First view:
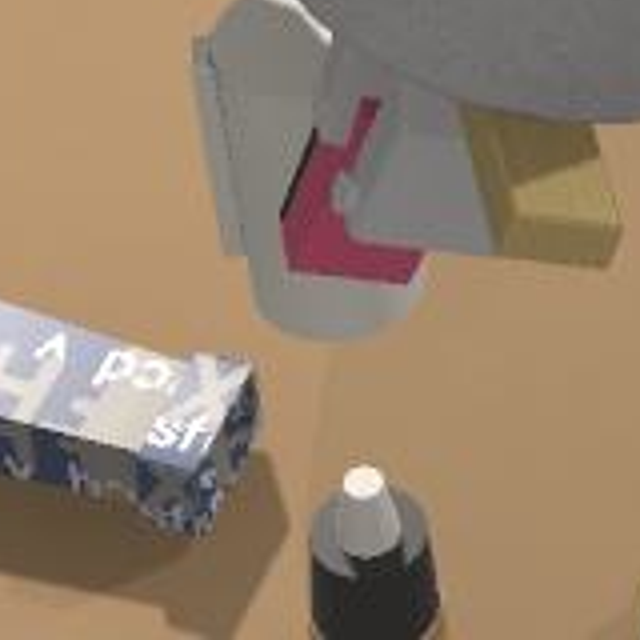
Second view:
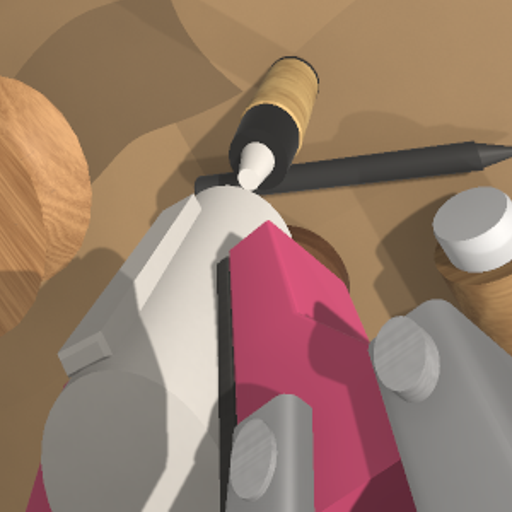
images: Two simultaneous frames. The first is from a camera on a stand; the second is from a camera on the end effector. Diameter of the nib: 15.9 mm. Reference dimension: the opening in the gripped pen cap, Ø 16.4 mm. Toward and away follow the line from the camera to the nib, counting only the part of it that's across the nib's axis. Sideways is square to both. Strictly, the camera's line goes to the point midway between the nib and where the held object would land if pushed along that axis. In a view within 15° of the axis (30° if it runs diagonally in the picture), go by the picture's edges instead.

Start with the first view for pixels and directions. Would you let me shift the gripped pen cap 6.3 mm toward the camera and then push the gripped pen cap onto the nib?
Not yet. Swing the gripped pen cap's tail end 2° right and 3° toward the camera, pivoting on its leading end. Then make that move, and slide it straight on.
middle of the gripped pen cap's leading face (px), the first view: [340, 280]
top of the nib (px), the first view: [363, 482]
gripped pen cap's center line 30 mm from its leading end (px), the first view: [310, 91]
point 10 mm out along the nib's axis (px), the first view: [358, 427]
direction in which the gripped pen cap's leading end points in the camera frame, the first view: [0.06, 0.79, 0.61]
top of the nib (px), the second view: [248, 179]
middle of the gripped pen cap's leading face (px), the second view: [234, 248]
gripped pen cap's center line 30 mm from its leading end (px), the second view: [166, 408]
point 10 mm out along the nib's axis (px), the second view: [236, 205]
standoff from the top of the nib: 28.7 mm
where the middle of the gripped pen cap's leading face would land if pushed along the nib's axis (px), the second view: [269, 163]
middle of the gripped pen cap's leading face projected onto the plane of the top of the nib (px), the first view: [355, 442]
